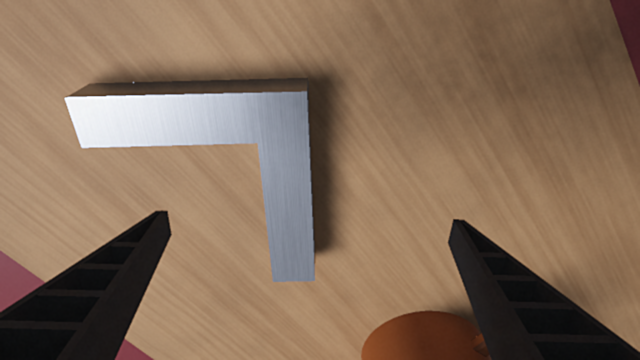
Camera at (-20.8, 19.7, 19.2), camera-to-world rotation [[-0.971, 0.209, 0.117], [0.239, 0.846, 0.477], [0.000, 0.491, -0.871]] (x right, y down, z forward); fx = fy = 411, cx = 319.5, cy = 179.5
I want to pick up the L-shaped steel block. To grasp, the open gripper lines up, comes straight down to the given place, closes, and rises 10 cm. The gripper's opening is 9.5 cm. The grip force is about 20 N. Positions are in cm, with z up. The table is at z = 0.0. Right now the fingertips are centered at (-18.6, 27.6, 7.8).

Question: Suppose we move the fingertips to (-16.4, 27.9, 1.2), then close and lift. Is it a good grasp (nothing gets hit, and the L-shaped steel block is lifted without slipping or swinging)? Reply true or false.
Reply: true

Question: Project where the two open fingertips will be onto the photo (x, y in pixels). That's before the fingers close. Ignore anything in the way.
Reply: (175, 158) and (369, 164)

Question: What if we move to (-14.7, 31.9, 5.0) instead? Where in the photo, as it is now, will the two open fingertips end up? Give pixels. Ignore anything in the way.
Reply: (149, 279) and (356, 285)

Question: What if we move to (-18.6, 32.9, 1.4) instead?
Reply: (249, 232) and (425, 237)

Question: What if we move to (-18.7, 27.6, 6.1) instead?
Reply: (188, 194) and (440, 202)

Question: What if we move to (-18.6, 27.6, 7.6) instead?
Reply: (171, 219) and (448, 227)

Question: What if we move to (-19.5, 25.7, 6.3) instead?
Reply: (187, 148) and (461, 157)

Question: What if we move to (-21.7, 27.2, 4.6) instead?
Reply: (266, 152) and (505, 160)
